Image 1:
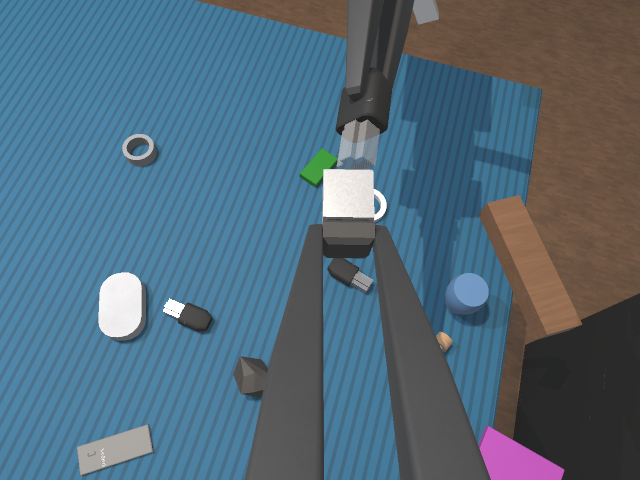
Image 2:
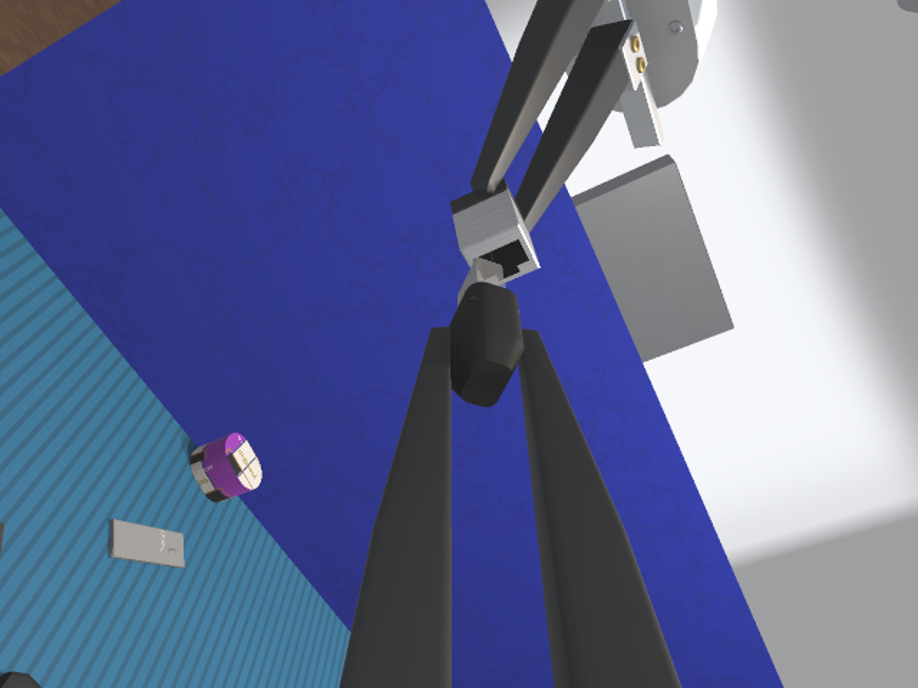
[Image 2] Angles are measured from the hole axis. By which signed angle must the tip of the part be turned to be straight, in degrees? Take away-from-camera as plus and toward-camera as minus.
-7°

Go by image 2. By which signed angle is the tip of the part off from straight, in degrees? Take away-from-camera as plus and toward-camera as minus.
+7°

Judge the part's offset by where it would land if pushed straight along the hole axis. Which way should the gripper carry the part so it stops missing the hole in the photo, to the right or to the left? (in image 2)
It should carry it to the right.

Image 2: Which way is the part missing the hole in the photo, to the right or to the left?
It's missing it to the left.

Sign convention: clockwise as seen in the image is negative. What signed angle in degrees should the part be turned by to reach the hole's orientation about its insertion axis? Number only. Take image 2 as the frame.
-44

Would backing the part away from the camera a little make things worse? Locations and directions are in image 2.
No

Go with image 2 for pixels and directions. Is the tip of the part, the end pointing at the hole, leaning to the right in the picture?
Yes
